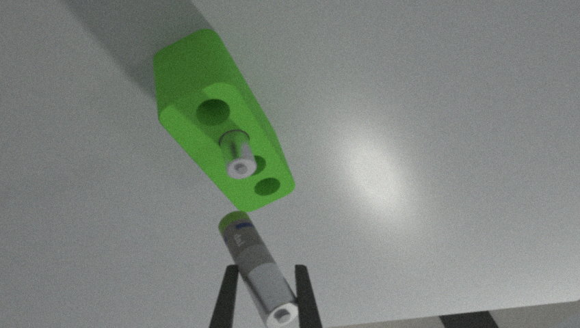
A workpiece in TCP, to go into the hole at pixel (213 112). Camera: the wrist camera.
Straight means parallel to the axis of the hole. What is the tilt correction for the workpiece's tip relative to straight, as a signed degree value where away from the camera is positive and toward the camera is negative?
-8°

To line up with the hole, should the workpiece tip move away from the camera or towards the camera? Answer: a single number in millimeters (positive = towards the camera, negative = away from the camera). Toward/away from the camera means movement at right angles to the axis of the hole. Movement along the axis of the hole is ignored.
28.7

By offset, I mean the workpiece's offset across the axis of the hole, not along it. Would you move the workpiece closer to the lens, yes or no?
Yes

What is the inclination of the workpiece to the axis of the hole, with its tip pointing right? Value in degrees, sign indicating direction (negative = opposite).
-11
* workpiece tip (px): [233, 222]
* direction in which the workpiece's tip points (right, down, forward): [-0.44, -0.54, 0.71]
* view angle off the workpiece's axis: 47 deg
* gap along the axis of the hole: 41.5 mm
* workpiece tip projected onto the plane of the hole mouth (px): [218, 157]
